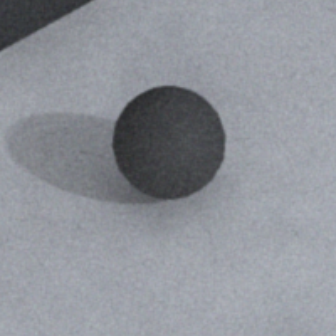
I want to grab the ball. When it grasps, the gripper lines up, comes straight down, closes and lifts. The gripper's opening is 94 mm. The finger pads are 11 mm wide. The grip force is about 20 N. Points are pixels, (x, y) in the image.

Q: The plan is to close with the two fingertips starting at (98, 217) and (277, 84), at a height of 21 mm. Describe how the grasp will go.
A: It's held firmly, and lifts cleanly.
